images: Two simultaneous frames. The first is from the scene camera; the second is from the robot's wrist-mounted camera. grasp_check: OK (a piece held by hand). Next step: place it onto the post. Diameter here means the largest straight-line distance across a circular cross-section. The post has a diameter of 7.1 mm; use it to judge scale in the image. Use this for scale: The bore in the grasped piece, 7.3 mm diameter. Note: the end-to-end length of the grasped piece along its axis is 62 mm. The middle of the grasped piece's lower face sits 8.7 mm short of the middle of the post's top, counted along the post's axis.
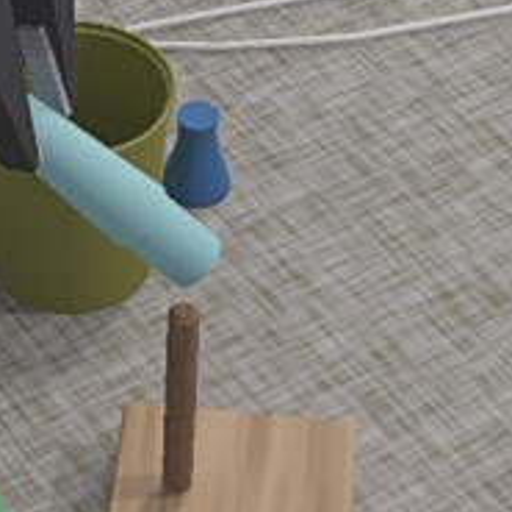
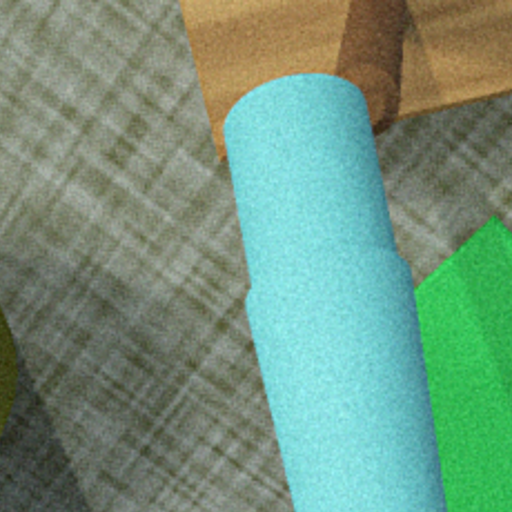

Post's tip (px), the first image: [183, 309]
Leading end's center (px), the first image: [197, 261]
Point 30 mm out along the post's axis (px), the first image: [188, 206]
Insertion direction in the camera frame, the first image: [-0.02, 0.77, 0.64]
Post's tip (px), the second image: [363, 105]
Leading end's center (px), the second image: [294, 117]
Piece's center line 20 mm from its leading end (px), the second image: [331, 307]
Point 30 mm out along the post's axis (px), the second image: [352, 188]
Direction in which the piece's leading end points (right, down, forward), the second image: [-0.16, -0.95, 0.27]
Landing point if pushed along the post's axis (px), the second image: [300, 97]
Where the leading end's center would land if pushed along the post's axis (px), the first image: [196, 290]
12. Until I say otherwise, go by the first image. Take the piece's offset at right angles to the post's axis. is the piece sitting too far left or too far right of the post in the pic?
too far right
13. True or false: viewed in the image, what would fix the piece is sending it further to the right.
False
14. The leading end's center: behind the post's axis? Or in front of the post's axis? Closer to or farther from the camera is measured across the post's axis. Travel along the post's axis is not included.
Behind
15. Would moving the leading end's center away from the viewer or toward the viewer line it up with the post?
Toward
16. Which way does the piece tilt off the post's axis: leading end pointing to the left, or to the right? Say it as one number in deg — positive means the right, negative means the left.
44.6
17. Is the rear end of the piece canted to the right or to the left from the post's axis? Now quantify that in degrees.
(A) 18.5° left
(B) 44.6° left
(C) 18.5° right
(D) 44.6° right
B
